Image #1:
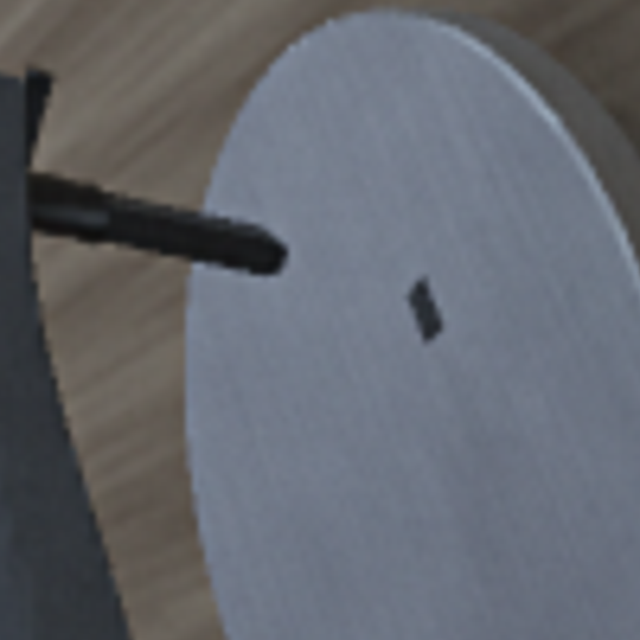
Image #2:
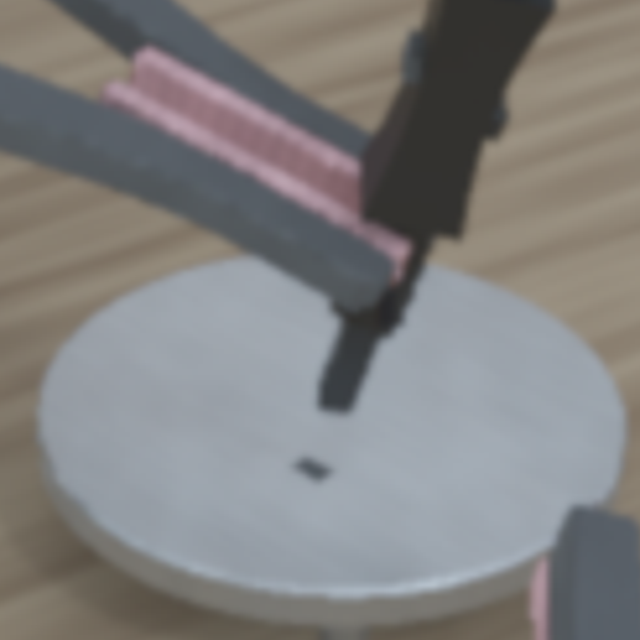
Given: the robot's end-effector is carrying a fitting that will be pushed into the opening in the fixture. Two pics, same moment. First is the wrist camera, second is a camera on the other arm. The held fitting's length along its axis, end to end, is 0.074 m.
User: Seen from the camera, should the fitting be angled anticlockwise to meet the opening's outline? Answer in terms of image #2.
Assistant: No
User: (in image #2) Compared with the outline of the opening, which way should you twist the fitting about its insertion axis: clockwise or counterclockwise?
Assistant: Twist it clockwise.
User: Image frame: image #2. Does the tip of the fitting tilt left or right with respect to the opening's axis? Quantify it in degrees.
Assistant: left, 13°
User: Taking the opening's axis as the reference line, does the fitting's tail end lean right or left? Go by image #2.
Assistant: right
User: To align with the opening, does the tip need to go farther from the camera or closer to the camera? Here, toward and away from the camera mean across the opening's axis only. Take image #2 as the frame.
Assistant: farther
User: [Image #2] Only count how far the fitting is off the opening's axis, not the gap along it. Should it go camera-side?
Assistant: No.
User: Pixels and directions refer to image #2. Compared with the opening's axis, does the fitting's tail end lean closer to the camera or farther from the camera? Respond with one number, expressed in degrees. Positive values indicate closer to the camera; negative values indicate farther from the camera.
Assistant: 11
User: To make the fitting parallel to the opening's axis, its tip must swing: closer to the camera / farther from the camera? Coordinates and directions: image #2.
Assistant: closer
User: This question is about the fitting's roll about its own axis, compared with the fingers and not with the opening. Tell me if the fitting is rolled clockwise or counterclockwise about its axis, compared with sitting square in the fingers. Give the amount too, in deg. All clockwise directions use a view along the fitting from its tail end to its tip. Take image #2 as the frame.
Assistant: Hard to tell from this view: somewhere between 4° clockwise and 30° counterclockwise. I'd look again from closer, or from another side.
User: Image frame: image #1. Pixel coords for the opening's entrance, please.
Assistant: (425, 311)
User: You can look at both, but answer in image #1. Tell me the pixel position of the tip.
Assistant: (279, 254)
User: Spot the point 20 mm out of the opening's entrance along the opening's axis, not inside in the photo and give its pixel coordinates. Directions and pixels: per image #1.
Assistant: (167, 329)
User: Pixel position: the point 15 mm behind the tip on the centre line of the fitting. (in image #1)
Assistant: (72, 209)
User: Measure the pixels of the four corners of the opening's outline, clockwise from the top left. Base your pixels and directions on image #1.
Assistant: (423, 275), (444, 327), (426, 347), (406, 295)
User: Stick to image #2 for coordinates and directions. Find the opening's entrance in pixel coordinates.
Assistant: (312, 469)
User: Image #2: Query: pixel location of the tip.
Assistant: (331, 407)
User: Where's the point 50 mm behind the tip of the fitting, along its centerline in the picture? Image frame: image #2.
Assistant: (476, 24)
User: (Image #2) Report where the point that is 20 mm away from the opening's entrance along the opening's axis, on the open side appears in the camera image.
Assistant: (318, 309)
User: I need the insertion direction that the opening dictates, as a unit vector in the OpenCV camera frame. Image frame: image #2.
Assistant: [-0.04, 0.79, 0.61]
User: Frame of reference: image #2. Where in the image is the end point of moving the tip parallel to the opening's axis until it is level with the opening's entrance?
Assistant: (328, 493)
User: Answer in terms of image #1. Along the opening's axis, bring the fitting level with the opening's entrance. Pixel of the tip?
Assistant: (418, 246)
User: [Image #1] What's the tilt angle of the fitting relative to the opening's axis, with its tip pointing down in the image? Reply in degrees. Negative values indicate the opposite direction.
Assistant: 15
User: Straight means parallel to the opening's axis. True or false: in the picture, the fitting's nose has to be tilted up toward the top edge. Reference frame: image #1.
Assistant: True
